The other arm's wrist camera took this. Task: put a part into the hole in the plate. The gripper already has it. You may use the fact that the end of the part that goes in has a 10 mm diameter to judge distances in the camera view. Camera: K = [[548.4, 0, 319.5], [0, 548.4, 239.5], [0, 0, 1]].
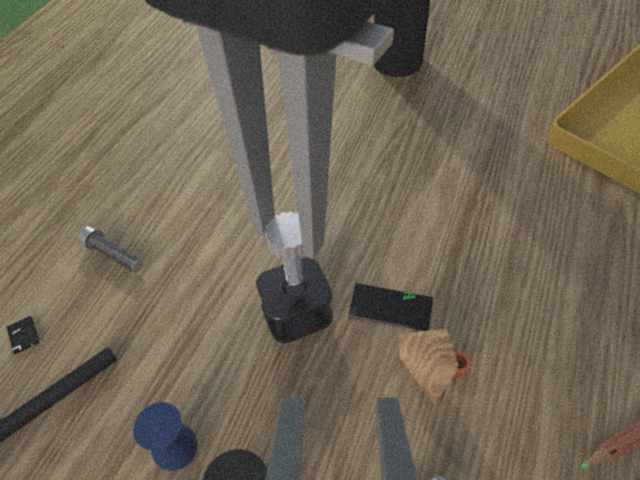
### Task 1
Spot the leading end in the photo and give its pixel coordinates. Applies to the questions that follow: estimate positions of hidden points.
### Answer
(294, 278)

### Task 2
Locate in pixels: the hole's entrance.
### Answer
(294, 285)

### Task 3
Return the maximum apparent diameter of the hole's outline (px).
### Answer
19 px

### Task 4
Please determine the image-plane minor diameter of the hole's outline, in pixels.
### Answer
16 px

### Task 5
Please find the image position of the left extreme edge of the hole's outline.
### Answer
(285, 286)

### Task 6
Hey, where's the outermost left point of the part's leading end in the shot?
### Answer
(286, 279)

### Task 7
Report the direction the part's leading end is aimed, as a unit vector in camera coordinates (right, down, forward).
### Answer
[0.04, 0.61, 0.79]

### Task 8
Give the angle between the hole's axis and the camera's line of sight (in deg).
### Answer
33°

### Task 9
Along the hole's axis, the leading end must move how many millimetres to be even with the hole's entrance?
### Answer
7.7 mm

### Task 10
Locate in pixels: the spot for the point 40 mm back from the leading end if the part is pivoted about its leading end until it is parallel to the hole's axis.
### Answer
(289, 236)

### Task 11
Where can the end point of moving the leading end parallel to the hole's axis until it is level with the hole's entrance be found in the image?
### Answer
(295, 285)

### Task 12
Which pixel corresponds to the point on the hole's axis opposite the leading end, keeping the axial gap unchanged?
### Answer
(293, 278)
